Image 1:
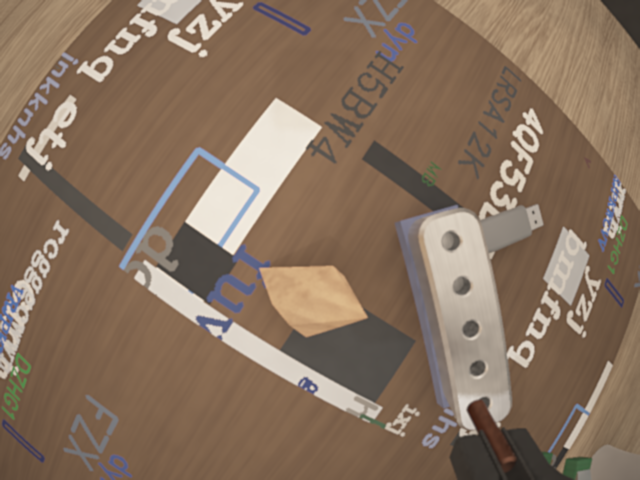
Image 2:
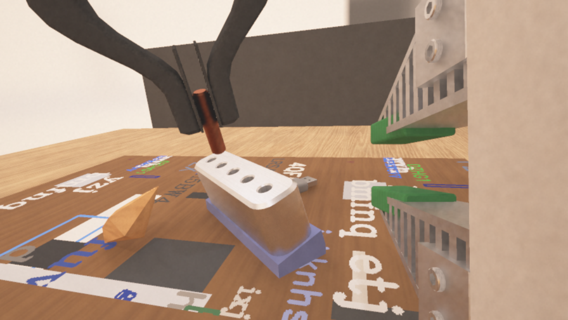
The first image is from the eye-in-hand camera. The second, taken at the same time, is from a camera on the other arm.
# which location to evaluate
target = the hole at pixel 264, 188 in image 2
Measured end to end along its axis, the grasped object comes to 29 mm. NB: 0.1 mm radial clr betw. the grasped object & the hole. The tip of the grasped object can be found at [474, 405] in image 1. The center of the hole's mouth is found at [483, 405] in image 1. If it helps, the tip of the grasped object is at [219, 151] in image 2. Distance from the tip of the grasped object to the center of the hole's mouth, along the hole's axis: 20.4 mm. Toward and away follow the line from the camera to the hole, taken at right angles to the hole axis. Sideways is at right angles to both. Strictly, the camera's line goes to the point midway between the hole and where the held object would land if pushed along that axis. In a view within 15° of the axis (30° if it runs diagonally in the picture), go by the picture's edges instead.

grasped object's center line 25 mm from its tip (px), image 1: [502, 457]
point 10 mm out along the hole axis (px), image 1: [491, 416]
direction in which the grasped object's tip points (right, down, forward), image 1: [0.04, -0.20, 0.98]
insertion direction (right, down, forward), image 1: [0.12, -0.02, 0.99]
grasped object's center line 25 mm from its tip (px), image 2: [202, 99]
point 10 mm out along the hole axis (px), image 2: [257, 169]
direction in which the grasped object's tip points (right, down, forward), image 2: [0.14, 0.82, 0.56]
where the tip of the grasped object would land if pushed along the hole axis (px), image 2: [235, 188]
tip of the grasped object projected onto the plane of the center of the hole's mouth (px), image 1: [459, 380]
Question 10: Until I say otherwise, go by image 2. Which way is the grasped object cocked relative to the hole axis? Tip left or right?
left
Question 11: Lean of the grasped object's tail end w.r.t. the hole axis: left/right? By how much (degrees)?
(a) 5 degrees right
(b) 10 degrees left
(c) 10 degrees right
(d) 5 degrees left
a
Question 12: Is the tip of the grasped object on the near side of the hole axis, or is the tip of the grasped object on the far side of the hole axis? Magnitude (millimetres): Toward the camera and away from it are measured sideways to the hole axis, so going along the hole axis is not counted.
far side, 11.1 mm
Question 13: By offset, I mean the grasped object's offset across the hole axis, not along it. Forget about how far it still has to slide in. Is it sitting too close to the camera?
No
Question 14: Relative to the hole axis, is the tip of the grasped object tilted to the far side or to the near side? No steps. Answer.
far side
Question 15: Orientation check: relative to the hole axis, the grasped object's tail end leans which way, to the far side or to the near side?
near side
